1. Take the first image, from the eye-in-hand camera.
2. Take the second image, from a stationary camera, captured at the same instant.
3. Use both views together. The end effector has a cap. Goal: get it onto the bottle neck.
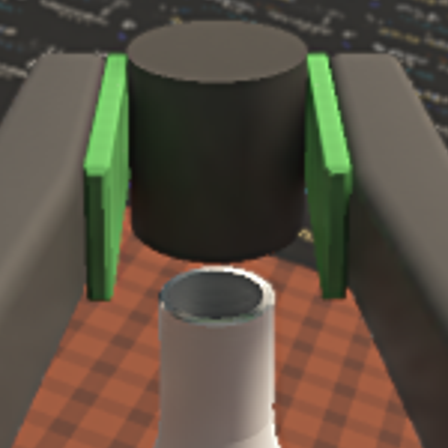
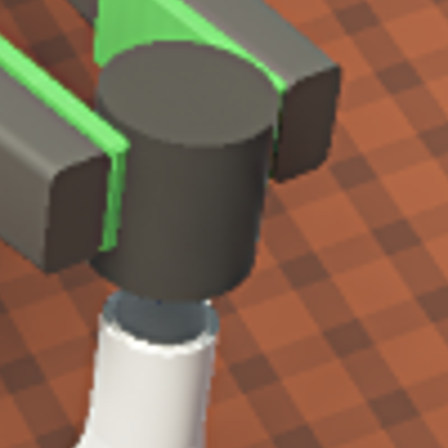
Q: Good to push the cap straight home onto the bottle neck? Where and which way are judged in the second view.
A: Yes. It's lined up and straight, so guide it straight on.
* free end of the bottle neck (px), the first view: x=216, y=294
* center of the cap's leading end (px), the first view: x=217, y=223
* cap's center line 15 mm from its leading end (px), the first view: x=217, y=88
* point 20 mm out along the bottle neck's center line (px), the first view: x=216, y=118
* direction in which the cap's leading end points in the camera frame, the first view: [-0.01, 0.96, 0.30]
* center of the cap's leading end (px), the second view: x=167, y=250
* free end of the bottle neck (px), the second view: x=160, y=316
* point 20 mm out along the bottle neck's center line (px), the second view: x=182, y=156
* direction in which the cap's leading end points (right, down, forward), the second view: [-0.12, 0.69, 0.71]
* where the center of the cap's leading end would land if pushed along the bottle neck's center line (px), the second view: x=159, y=315
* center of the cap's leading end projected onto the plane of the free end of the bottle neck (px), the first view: x=217, y=294
